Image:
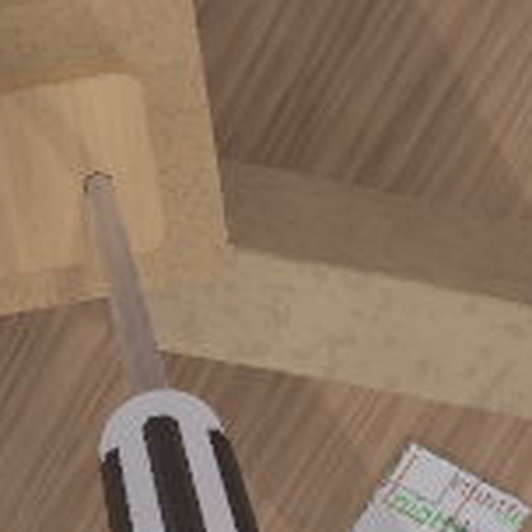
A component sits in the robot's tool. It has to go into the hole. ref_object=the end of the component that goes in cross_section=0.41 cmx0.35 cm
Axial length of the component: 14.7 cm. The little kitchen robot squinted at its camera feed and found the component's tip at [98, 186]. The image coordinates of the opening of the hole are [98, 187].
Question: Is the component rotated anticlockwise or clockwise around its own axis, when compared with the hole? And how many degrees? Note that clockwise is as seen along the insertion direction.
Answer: Unclear from this view: probably between 17° clockwise and 12° anticlockwise. I'd look again from closer, or from another side.
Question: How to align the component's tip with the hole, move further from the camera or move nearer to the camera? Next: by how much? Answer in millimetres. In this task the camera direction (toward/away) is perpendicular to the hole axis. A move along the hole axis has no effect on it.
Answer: further, 1 mm
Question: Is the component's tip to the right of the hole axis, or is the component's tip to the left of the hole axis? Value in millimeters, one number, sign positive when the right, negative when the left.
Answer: 0
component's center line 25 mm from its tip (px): [113, 246]
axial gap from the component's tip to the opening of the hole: 2 mm
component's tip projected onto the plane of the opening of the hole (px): [97, 183]
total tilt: 0°
